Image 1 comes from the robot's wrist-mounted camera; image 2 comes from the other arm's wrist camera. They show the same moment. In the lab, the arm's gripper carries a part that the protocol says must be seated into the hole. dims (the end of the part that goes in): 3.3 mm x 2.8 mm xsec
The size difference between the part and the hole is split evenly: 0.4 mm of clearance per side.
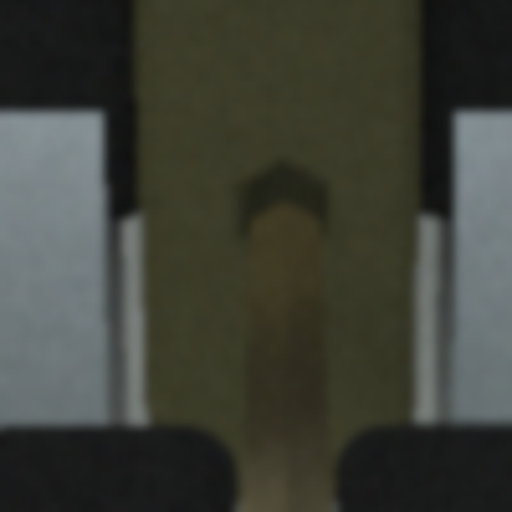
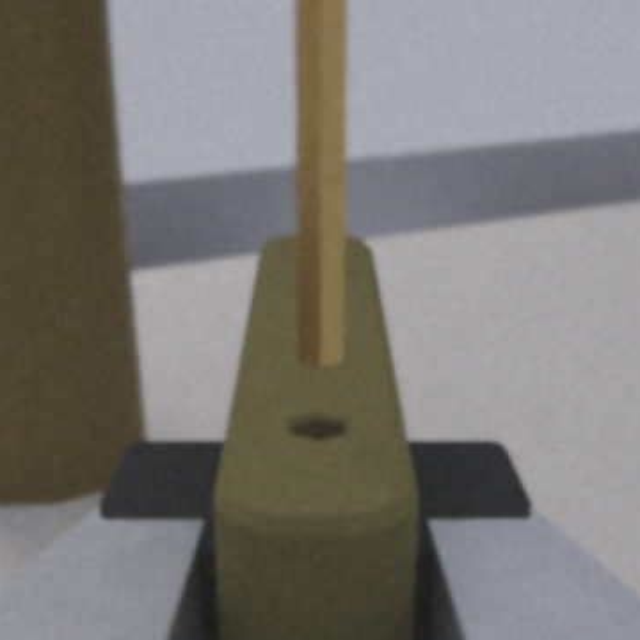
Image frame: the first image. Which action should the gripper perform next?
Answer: It's lined up and straight, so slide it straight in.
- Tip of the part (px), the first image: [285, 238]
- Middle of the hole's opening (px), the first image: [284, 212]
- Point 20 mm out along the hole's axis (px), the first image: [285, 359]
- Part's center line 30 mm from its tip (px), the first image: [287, 494]
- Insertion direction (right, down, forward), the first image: [-0.04, -0.35, 0.93]
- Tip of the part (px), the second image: [320, 361]
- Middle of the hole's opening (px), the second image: [319, 425]
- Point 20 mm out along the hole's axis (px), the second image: [320, 101]
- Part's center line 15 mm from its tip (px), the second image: [320, 113]
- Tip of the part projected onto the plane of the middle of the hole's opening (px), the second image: [320, 424]
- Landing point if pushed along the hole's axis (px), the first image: [285, 210]
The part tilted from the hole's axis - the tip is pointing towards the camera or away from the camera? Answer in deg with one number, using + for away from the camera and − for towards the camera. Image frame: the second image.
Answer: 0.0
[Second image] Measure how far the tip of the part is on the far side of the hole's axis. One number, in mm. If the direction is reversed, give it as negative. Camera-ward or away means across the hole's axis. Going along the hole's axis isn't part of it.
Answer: +0.1
